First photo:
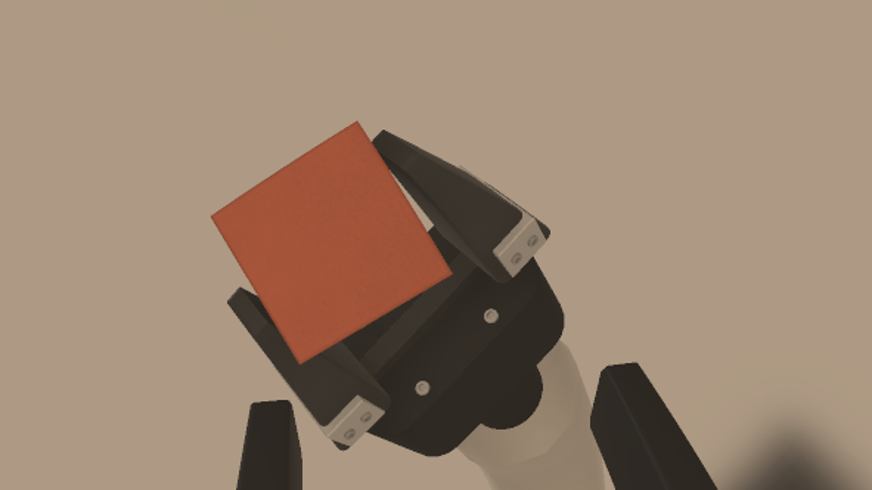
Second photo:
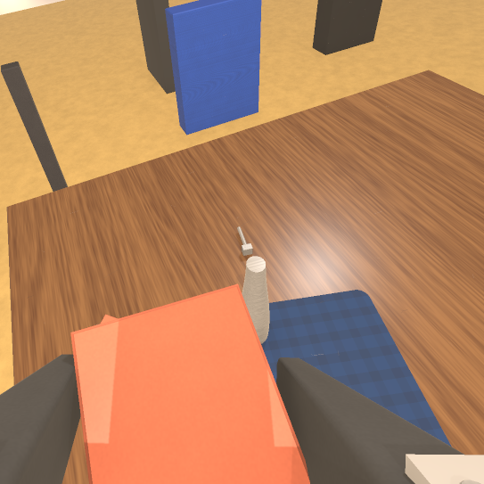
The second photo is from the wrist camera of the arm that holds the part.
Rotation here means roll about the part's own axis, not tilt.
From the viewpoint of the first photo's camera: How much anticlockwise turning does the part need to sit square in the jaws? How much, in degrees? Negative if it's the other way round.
16

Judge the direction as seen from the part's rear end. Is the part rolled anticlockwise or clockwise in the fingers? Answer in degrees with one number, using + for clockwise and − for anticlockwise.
-16

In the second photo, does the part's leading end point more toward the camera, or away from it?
Away

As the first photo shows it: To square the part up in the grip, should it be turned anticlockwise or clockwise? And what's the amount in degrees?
16° anticlockwise
